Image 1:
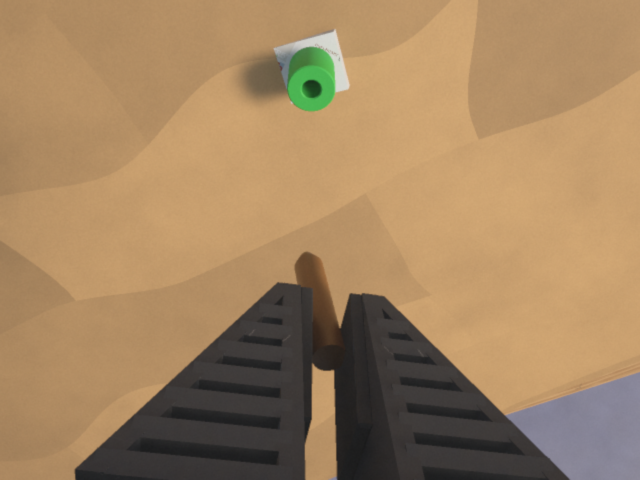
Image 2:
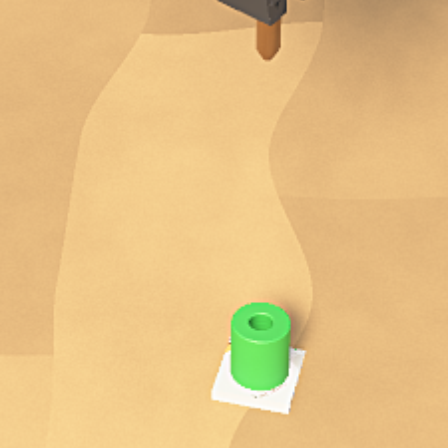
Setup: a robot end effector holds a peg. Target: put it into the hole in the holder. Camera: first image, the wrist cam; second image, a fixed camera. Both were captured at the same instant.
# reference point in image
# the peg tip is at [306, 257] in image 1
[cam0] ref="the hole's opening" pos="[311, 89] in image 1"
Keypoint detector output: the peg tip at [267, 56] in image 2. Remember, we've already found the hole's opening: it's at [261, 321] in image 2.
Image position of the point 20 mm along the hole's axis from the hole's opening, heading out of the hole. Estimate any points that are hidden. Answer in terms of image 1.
[310, 116]

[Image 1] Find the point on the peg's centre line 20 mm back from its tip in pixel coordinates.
[319, 315]

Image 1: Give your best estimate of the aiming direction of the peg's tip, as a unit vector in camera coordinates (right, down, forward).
[-0.14, -0.53, 0.84]

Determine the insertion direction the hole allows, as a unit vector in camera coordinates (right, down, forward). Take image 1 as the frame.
[0.00, -0.60, 0.80]

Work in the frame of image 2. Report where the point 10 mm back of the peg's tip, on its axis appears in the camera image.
[268, 28]

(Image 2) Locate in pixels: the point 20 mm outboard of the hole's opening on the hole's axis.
[262, 264]

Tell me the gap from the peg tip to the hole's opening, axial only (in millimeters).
87.3

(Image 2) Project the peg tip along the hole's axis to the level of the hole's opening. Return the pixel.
[259, 319]

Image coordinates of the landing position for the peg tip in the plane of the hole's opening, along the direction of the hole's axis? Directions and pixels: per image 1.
[310, 91]

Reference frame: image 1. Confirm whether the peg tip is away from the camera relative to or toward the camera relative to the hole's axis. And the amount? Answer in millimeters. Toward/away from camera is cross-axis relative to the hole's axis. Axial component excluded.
0.7 mm away

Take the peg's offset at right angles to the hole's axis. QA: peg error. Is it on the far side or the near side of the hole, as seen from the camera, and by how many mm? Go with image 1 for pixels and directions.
Far side, 0.7 mm

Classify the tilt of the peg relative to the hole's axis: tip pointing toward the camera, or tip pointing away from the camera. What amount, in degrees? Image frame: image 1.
4.6° away

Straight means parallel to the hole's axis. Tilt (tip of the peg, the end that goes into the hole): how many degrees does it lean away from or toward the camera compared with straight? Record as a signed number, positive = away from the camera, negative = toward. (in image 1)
4.6°

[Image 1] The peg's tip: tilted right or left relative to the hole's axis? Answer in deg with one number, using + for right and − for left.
-7.9

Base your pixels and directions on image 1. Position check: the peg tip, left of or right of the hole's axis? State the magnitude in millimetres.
0.4 mm left
